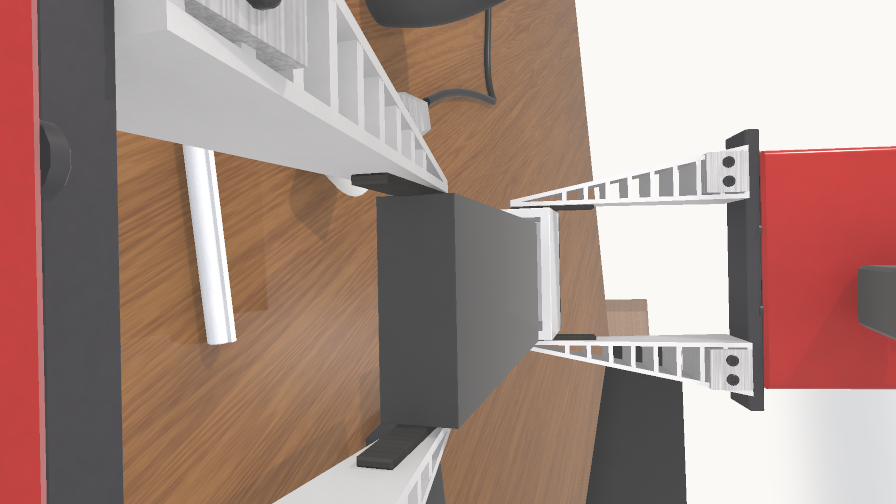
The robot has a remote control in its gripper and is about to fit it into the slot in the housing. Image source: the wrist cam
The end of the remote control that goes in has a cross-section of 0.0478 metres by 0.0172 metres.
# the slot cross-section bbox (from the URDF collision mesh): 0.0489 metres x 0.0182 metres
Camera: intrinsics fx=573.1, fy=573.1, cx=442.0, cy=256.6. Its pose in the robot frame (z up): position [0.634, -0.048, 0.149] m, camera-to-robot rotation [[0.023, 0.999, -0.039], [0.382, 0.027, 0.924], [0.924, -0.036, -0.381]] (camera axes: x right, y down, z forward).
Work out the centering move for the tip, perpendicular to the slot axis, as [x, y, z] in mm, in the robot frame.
[-2.8, -0.2, -0.6]

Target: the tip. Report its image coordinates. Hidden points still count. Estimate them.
(516, 282)

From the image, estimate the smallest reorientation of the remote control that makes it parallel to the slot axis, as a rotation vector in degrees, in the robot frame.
[0, 0, 0]

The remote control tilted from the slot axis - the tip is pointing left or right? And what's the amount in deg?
0 degrees

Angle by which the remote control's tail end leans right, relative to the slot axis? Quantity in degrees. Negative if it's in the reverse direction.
0

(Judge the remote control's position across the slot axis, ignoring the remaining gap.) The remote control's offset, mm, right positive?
0.7 mm

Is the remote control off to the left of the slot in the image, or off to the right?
It's off to the right.

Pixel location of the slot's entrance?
(520, 274)

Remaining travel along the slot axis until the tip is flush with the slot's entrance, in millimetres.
Unclear from nearly end-on: about 10 to 36 mm. A look from the side would settle it.

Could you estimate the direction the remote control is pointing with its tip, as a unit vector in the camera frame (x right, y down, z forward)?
[0.29, -0.01, 0.96]

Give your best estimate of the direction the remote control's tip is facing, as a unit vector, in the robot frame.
[-0.04, 1.00, -0.09]

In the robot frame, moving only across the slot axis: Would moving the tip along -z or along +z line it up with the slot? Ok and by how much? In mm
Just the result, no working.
-z, 0.6 mm

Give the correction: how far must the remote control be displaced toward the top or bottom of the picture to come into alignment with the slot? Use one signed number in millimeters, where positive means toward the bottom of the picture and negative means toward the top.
-2.7 mm

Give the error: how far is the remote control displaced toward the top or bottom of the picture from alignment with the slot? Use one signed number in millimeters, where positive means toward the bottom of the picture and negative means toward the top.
+2.7 mm

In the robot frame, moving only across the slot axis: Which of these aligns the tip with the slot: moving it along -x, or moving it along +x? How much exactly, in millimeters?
-x, 2.8 mm

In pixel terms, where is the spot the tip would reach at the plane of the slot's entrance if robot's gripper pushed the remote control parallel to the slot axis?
(521, 280)

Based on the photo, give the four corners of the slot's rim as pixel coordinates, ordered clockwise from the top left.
(498, 218), (540, 217), (542, 331), (500, 330)
